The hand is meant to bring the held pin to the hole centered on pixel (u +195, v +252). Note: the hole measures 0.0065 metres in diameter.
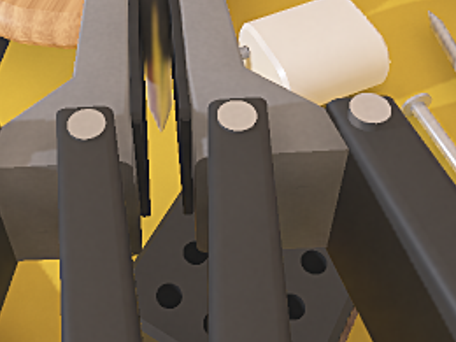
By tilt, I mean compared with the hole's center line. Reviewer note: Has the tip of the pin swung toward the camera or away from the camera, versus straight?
The tip has swung 11° toward the camera.
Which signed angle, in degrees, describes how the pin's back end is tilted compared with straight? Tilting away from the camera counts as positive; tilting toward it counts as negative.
+11°
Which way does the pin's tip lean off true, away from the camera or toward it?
Toward
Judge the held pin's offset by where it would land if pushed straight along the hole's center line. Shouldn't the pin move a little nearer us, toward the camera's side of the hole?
No
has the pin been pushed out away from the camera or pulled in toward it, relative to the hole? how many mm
pulled in toward the camera, 6.8 mm
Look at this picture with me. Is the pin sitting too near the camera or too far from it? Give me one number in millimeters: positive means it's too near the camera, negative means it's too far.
+6.8 mm
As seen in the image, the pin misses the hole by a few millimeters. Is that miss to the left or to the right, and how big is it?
To the left, 6.2 mm
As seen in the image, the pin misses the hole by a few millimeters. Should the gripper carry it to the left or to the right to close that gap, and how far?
To the right, 6.2 mm
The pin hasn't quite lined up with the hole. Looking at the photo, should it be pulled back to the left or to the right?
It should be pulled back to the right.
